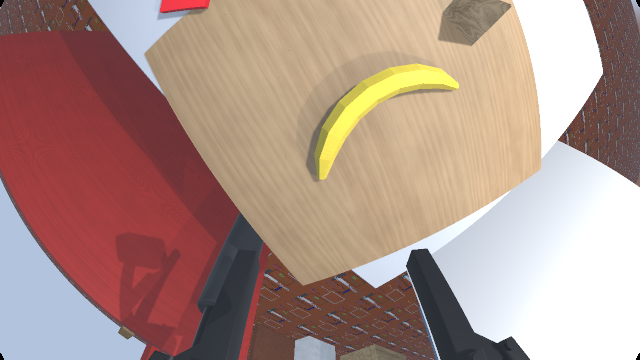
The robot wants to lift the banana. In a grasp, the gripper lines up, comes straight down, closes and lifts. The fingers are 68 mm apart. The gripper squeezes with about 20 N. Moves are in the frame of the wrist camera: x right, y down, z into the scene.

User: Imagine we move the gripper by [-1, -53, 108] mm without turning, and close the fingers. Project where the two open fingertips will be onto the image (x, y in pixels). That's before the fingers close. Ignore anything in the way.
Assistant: [288, 160] and [364, 161]

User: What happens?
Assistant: The fingers miss it, and close on air.

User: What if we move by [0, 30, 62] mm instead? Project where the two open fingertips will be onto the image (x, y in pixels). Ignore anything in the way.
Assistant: [282, 269] and [374, 269]

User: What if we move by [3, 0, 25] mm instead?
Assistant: [275, 244] and [396, 243]

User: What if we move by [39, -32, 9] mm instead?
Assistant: [346, 186] and [468, 187]

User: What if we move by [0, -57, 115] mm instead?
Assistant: [290, 156] and [363, 158]

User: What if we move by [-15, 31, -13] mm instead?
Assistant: [226, 329] and [379, 333]

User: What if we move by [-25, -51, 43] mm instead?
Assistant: [237, 155] and [345, 155]
